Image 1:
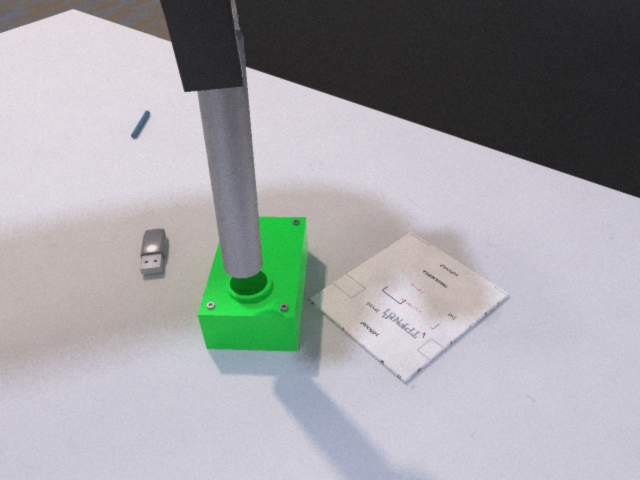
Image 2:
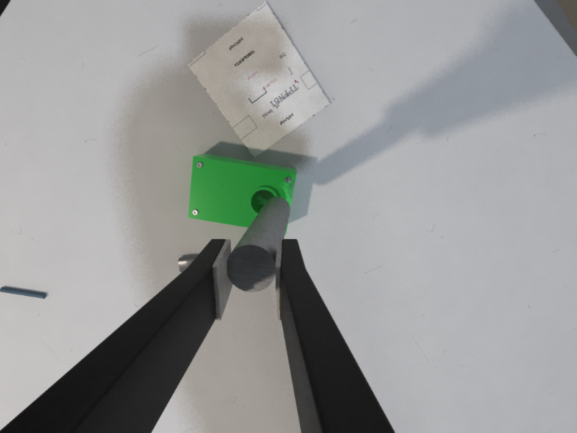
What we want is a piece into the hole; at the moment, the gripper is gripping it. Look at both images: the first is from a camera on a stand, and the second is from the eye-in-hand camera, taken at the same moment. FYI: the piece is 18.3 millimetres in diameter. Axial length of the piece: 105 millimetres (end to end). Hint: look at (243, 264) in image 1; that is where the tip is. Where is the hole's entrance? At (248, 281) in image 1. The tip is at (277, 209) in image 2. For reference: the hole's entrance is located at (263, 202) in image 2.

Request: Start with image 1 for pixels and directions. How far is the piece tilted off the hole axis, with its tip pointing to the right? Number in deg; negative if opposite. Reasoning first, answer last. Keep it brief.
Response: Tip at (243, 264)
50 mm back along its center line: (232, 173)
If it were straight, that would be at (228, 175)
The difference has a component of 4.6 px to the right
At about 2.49 px/mm, that's 4.6 / 2.49 = 1.8 mm
Its rear end leans asin(1.8 / 50) = 2° that way, so its tip points to the left
Answer: -2
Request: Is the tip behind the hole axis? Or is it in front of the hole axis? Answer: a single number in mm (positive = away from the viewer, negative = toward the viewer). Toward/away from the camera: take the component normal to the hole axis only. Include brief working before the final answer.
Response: Image 1: tip at (243, 264), hole at (248, 281)
Image 2: tip at (277, 209), hole at (263, 202)
Let g be the gap along the axis, d the offset away from image 1's camera, and s the offset to the right in image 1
s ≈ -1.3 mm
In image 1 it looks 8.3 mm out along the axis: 0.71 g + 0.71 d = 8.3
In image 2 it looks 10.2 mm across the axis (right is positive): -0.85 d - 0.52 s = 10.2
Solving: g = 22.9 mm, d = -11.2 mm
Answer: -11.2
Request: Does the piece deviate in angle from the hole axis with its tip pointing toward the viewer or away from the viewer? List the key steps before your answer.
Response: Tip at (243, 264)
50 mm back along its center line: (232, 173)
If it were straight, that would be at (228, 175)
The difference has a component of 1.9 px away from the viewer
At about 1.38 px/mm, that's 1.9 / 1.38 = 1.4 mm
Its rear end leans asin(1.4 / 50) = 2° that way, so its tip points toward the viewer
Answer: toward
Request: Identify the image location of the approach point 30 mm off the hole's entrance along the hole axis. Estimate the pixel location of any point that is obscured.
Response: (241, 237)
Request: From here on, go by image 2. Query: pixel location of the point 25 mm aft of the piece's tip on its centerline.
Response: (273, 218)
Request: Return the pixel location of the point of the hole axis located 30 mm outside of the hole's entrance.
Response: (259, 212)
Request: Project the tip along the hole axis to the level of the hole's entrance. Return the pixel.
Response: (278, 202)
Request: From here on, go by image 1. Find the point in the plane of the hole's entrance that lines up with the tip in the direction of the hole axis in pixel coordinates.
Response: (248, 298)
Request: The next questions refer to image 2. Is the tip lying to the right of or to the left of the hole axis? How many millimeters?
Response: 11.3 mm right
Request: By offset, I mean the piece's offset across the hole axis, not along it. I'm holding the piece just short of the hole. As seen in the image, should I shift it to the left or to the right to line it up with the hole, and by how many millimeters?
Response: To the left, 11.3 mm
